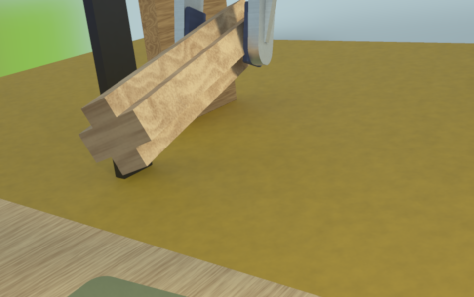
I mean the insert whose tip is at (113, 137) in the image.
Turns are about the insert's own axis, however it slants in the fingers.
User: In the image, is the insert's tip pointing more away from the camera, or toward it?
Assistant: Toward
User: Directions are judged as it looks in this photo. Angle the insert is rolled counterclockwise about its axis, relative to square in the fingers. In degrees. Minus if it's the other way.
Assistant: 19
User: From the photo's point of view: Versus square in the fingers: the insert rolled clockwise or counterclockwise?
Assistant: Counterclockwise
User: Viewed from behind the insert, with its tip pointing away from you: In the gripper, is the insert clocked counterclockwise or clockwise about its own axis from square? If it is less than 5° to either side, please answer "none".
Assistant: Clockwise
